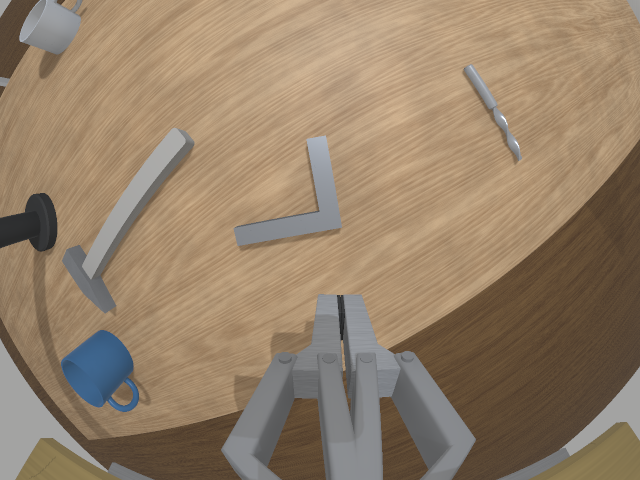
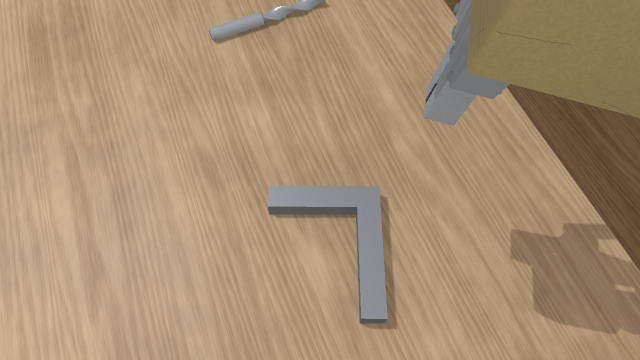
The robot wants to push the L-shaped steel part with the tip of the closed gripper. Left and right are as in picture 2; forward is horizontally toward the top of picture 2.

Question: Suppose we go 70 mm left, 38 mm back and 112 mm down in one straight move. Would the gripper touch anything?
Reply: No
